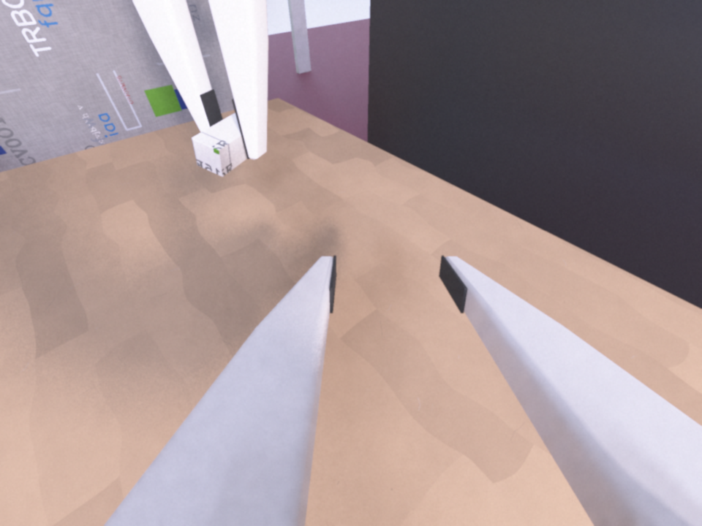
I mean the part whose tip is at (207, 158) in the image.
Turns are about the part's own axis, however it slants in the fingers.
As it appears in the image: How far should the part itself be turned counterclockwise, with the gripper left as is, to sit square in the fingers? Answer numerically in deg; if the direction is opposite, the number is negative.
13.5
